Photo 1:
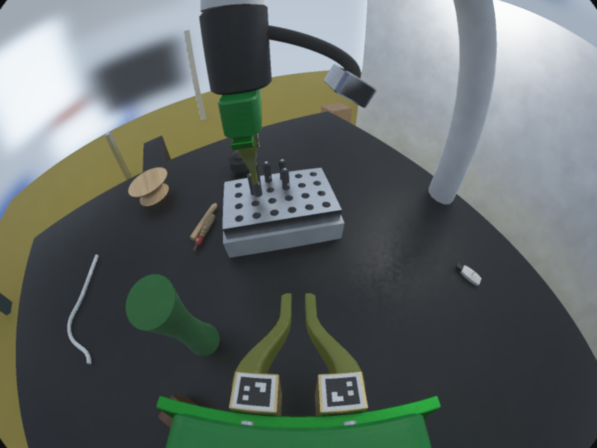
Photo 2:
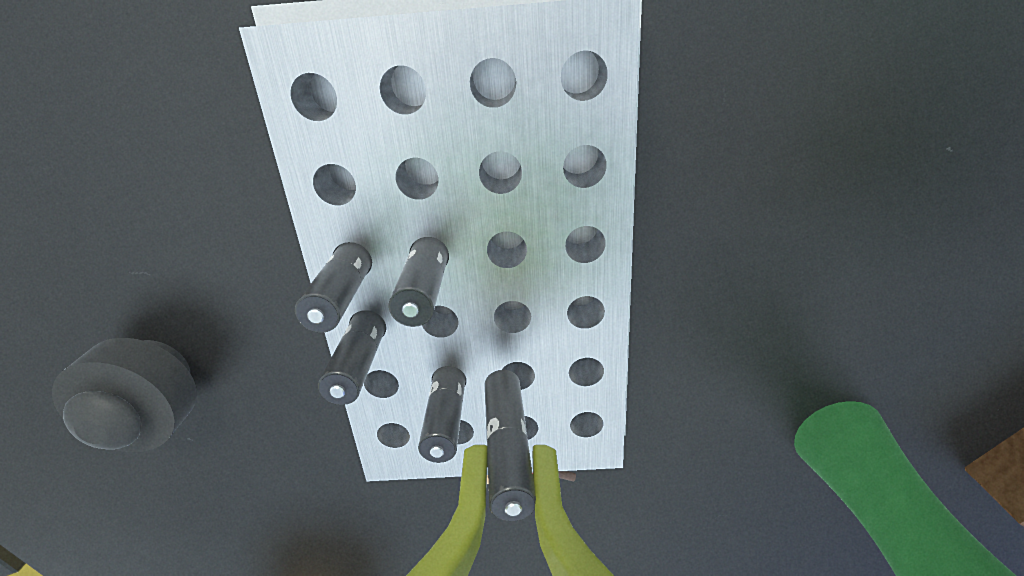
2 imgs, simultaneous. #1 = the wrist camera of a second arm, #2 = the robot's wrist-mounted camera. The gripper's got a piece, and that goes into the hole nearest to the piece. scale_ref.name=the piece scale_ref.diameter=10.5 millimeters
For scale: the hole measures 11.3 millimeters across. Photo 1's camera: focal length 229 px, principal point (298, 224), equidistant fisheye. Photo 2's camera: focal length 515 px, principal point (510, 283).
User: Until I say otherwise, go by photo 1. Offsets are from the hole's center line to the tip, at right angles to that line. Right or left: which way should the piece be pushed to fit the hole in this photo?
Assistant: It should be pushed to the left.

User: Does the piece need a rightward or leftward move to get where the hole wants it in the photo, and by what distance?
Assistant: Leftward, 6.1 mm

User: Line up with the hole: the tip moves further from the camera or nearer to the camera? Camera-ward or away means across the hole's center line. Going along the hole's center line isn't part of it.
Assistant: nearer

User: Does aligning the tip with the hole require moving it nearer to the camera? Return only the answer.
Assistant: yes

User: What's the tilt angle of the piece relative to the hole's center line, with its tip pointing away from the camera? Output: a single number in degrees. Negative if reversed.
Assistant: 4

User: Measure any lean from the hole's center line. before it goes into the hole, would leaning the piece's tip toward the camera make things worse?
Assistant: no

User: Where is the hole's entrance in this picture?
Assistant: (255, 203)

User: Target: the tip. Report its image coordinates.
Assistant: (258, 194)

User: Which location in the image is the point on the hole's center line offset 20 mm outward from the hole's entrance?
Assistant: (253, 191)

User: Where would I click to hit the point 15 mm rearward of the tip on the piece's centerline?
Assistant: (257, 185)

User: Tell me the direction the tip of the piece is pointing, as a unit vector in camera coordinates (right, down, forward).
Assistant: [-0.01, 0.61, 0.80]

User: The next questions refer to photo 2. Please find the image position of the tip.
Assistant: (502, 383)

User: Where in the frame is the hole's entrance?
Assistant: (517, 376)

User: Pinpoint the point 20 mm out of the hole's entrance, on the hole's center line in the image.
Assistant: (518, 419)

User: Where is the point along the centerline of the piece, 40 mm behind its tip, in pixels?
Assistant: (511, 491)

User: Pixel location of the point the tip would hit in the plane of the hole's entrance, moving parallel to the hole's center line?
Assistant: (502, 361)

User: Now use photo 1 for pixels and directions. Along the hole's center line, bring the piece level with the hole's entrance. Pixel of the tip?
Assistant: (259, 200)

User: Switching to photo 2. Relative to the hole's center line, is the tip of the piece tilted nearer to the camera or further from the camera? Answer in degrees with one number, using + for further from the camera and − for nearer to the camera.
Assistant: 1

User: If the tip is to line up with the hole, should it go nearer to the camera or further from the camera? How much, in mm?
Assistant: further, 5.6 mm
